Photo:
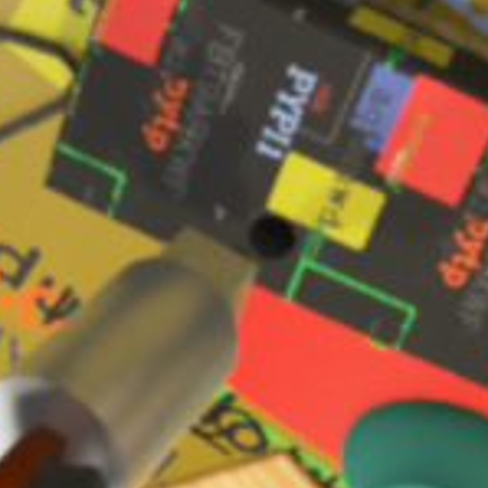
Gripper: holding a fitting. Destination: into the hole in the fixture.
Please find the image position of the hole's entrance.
(270, 238)
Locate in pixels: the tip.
(240, 255)
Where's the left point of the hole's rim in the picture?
(246, 238)
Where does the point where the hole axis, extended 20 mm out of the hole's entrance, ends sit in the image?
(235, 296)
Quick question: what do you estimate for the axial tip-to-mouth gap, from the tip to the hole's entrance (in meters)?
0.007
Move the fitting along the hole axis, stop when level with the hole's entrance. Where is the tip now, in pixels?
(252, 236)
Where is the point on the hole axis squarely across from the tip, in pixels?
(259, 256)
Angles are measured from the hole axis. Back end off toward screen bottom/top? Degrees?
Toward screen top, 1.5°
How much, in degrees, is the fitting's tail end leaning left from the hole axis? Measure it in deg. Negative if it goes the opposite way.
7.1
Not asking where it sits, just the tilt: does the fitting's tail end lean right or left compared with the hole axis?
Left
